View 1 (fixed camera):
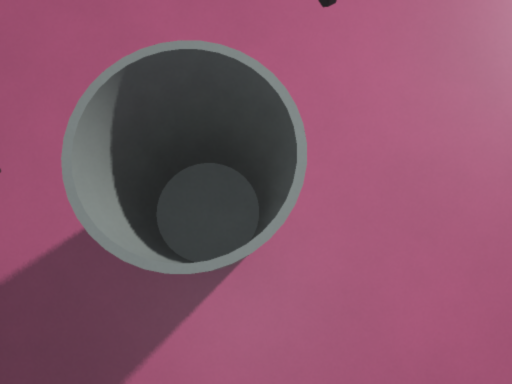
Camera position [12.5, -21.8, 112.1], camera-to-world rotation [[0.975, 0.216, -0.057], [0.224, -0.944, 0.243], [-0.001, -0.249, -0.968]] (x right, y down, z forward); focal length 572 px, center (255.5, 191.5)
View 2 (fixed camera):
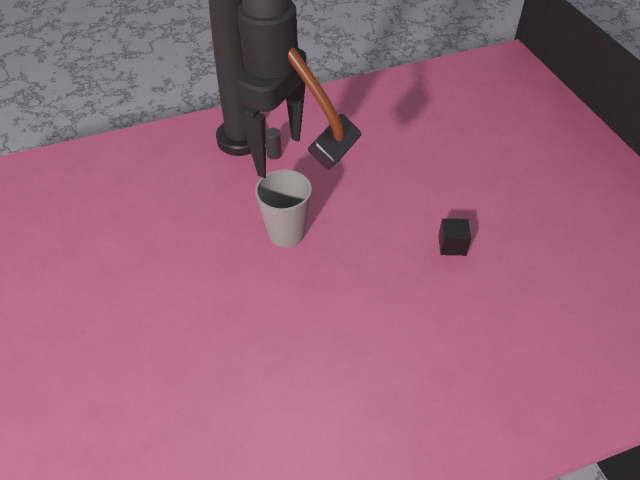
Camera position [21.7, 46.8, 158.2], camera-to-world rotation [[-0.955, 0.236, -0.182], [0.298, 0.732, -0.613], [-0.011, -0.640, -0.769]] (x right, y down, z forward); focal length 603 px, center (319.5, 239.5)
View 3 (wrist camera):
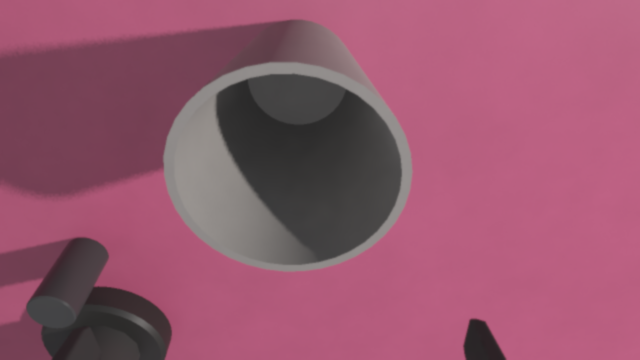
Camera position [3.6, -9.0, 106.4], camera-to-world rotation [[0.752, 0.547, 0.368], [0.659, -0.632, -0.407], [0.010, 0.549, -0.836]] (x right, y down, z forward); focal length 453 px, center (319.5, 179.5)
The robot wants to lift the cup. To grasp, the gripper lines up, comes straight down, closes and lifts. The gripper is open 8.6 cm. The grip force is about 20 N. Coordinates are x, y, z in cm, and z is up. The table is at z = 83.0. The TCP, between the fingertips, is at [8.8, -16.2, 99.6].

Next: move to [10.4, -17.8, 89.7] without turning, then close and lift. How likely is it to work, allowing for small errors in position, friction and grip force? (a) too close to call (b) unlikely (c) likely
c

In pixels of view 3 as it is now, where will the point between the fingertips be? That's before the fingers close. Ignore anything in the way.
[300, 182]

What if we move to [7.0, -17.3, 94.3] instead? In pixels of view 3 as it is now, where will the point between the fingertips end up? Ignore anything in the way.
[227, 194]

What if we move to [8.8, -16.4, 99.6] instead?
[277, 340]

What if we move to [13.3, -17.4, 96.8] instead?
[371, 342]

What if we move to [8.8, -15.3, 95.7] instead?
[308, 213]

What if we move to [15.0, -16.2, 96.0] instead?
[426, 326]
